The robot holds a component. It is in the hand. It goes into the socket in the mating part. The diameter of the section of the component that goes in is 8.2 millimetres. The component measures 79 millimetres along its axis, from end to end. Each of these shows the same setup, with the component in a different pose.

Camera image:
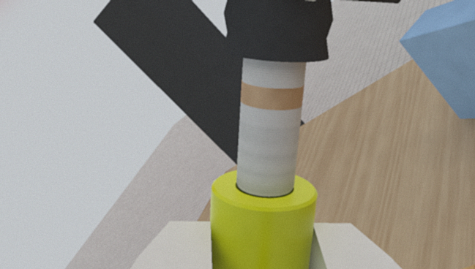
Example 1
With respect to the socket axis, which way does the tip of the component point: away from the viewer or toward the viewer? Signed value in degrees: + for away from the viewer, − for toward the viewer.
0
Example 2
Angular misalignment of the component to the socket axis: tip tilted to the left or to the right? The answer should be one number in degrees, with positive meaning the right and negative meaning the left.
0
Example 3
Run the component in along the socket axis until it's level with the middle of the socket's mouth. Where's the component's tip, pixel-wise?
(264, 186)

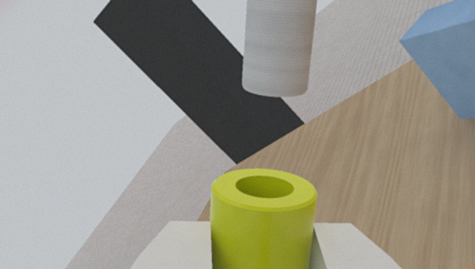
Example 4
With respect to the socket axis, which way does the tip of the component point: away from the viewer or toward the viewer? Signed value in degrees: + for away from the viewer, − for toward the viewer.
2
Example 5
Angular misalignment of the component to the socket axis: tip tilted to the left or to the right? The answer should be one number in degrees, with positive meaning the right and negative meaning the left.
0
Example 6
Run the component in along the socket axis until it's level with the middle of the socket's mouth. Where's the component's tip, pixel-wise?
(265, 196)

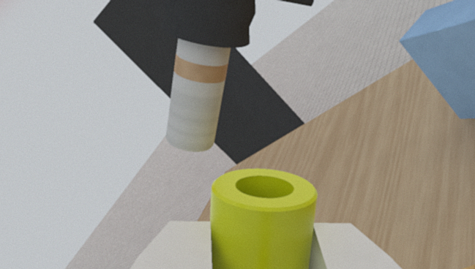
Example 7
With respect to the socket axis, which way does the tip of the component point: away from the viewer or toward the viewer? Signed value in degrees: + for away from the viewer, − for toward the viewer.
7
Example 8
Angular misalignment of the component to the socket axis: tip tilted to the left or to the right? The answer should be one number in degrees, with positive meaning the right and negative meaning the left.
-7
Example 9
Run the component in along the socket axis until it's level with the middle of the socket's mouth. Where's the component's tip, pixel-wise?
(189, 146)

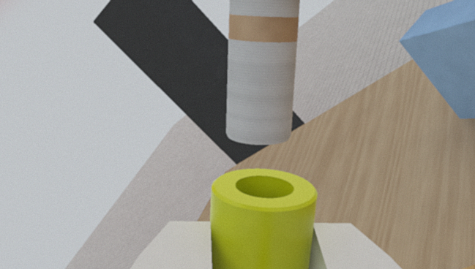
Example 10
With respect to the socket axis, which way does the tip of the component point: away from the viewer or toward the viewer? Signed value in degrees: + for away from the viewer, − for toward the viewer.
-2
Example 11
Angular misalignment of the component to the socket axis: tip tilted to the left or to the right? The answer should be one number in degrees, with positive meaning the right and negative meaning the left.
1
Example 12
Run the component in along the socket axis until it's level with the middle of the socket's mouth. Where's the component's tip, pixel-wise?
(253, 199)

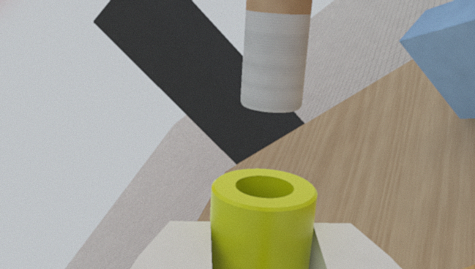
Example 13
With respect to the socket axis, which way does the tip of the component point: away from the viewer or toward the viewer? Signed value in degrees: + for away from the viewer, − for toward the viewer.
0
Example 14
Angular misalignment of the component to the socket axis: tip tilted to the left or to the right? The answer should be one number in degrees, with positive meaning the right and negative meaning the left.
0
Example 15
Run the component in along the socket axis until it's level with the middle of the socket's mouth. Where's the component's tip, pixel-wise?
(264, 186)

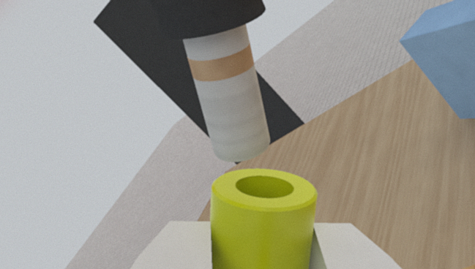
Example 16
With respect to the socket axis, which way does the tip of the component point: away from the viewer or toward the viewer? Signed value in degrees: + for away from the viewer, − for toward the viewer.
11
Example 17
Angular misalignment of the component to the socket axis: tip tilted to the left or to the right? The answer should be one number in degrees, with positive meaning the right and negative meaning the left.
15
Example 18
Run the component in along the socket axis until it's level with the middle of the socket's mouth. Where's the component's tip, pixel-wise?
(240, 178)

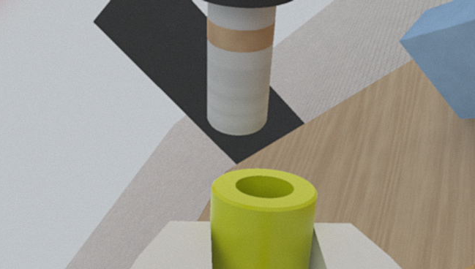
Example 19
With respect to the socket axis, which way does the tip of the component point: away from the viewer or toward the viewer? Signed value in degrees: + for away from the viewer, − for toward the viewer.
18
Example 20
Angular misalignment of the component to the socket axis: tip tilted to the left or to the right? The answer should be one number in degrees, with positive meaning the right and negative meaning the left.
0
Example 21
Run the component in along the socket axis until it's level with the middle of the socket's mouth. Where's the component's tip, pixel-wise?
(233, 179)

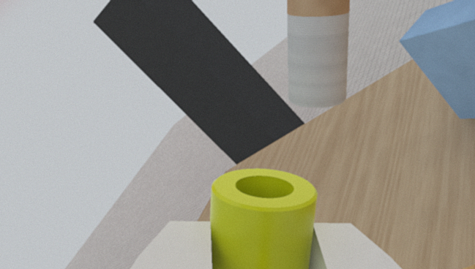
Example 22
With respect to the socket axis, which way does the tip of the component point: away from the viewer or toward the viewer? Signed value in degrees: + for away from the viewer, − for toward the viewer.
4
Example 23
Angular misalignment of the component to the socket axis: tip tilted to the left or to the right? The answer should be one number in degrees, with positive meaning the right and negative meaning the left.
6
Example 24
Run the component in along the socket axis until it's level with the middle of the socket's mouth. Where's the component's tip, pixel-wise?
(308, 176)
